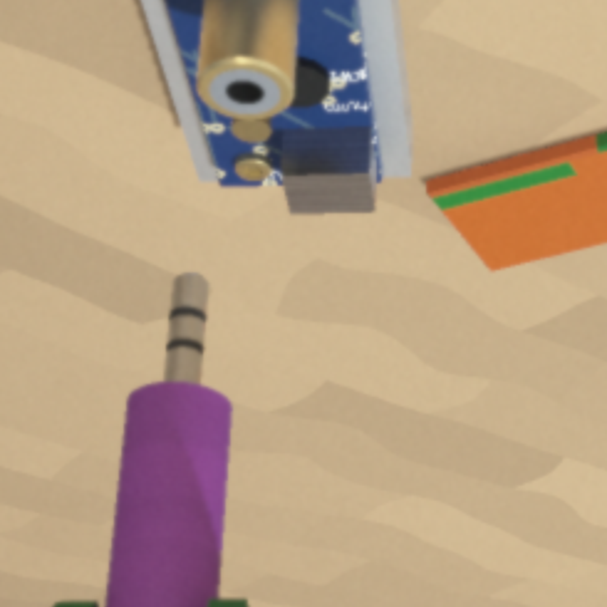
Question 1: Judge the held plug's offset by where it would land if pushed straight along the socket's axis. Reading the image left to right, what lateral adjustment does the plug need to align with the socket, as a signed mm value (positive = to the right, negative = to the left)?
+3.8 mm
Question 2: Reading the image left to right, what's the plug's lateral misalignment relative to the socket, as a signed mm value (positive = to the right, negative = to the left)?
-3.8 mm
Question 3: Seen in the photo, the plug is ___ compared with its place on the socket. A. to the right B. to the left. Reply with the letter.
B
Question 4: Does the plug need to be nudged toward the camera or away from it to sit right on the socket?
Toward it
